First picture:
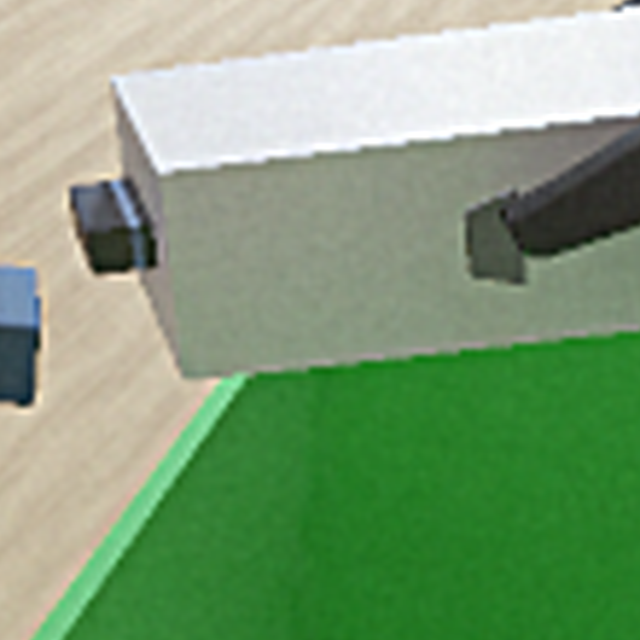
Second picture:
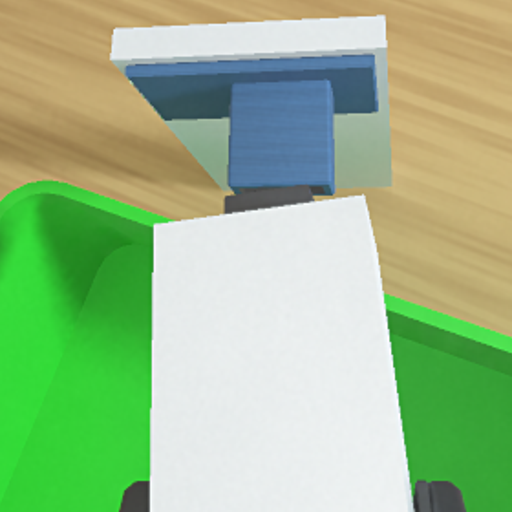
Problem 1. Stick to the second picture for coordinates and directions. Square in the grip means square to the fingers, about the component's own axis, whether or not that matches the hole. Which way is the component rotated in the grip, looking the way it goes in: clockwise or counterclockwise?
counterclockwise

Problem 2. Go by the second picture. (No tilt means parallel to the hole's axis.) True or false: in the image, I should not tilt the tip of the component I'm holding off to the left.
True

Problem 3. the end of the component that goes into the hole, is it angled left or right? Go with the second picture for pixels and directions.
left

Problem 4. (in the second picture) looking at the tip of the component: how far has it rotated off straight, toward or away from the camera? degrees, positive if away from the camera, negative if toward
+11°

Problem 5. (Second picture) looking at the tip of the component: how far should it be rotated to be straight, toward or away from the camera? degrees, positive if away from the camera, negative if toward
-11°

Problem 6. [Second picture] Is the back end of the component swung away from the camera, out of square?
No

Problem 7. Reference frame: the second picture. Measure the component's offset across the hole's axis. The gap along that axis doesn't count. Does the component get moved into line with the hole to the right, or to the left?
right

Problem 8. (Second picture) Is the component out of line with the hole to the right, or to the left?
left

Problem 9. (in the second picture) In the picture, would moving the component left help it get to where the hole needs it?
No

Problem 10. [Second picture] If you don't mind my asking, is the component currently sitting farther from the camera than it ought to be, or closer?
closer

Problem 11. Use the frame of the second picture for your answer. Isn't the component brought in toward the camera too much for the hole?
Yes

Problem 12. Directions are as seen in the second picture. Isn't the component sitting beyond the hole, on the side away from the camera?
No
